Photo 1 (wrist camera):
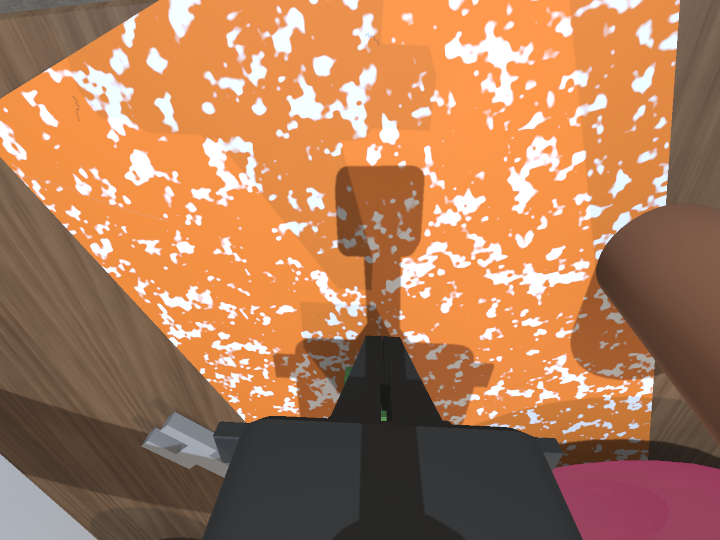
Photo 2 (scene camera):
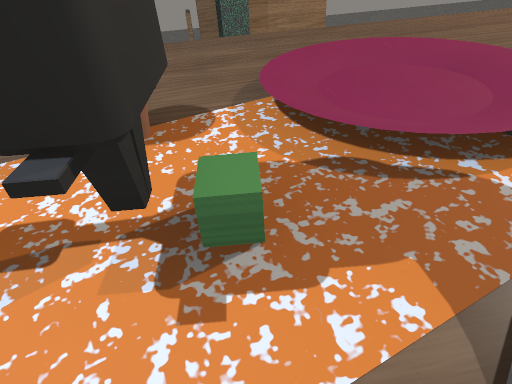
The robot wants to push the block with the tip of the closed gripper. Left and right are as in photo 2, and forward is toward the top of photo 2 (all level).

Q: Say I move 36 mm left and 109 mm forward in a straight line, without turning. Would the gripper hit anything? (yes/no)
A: yes
